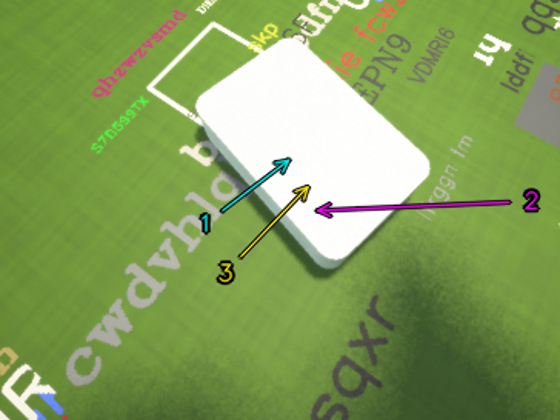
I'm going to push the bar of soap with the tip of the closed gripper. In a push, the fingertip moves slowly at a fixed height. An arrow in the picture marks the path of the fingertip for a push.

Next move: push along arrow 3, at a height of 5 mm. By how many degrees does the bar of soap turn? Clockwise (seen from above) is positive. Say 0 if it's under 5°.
-15
